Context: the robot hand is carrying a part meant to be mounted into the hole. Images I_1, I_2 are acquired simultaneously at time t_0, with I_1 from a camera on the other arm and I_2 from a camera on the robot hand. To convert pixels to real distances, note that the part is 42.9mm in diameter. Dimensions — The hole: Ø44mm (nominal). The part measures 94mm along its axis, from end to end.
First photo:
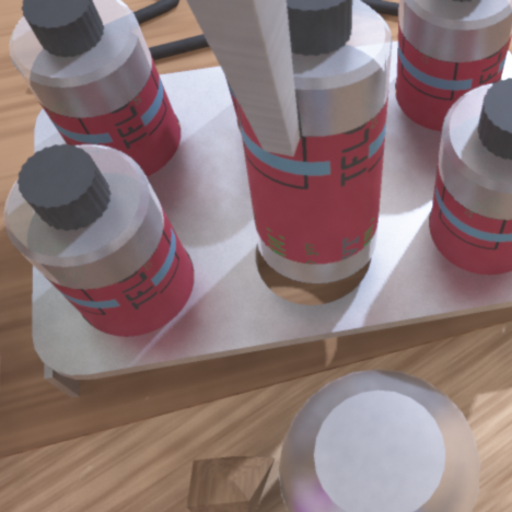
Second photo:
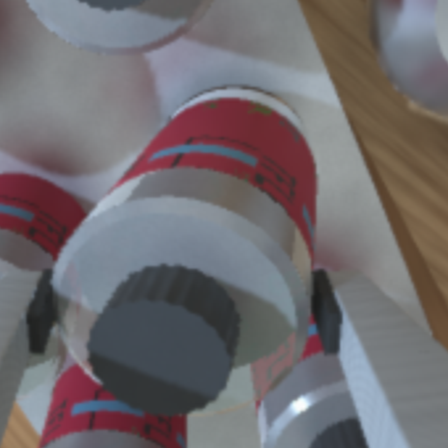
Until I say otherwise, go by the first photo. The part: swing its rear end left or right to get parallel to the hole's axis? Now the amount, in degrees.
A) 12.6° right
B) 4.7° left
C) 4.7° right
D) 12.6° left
B
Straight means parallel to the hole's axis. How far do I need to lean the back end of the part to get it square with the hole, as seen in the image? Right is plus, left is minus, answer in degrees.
-4.7°
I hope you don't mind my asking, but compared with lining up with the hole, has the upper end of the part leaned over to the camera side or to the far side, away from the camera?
Far side
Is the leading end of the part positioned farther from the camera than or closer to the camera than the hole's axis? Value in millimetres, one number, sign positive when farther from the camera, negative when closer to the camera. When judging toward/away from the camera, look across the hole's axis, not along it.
-1
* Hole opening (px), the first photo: (313, 252)
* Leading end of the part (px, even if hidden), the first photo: (317, 239)
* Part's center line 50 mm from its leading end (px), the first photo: (313, 129)
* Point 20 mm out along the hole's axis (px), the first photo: (308, 224)
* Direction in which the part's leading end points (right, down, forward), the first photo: [-0.05, 0.55, 0.83]
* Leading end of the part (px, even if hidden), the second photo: (236, 164)
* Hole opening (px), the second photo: (233, 160)
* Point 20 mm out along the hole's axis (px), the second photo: (239, 185)
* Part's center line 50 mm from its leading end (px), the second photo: (206, 241)
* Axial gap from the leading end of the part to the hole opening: 10 mm
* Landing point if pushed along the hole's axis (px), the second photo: (233, 152)
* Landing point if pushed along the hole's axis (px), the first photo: (319, 253)
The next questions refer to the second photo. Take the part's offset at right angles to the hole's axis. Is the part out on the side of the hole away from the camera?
No
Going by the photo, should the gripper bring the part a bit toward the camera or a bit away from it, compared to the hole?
A bit away from the camera, 2 mm.
